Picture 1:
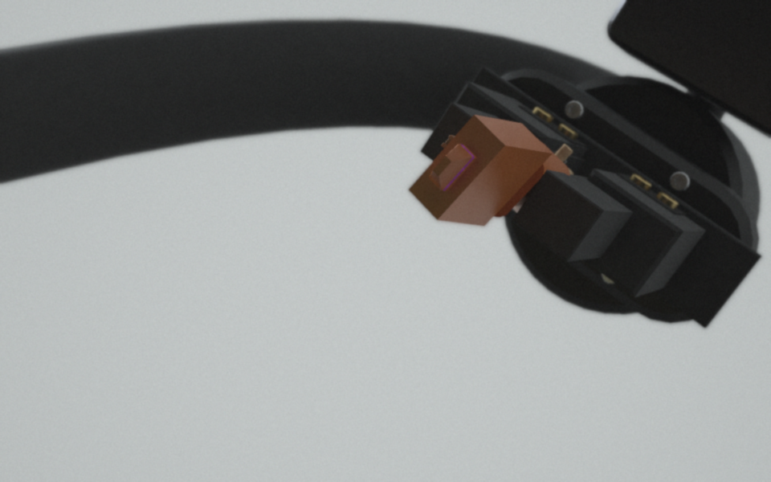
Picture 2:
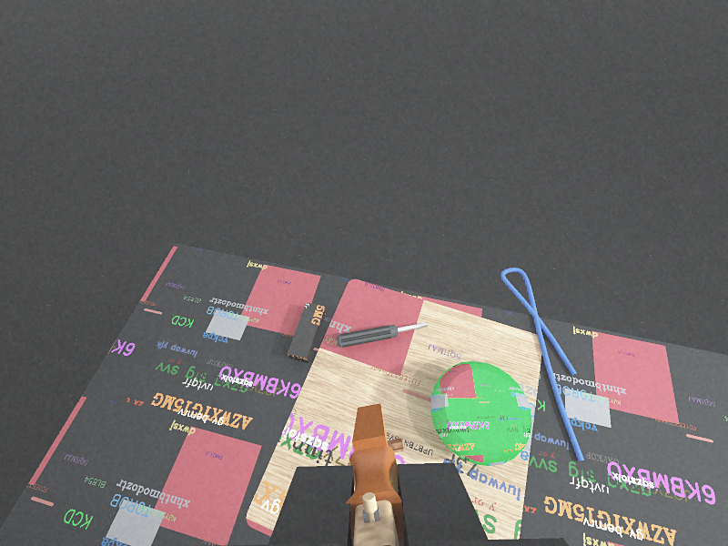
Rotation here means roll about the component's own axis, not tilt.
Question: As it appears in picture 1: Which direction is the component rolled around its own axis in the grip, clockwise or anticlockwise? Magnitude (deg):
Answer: clockwise, 9°
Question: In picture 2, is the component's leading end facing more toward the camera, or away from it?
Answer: away
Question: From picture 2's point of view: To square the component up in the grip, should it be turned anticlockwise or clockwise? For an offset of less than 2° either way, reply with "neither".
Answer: clockwise
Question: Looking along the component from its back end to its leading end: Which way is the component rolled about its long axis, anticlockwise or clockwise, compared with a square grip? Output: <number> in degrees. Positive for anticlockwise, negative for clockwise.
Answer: +9
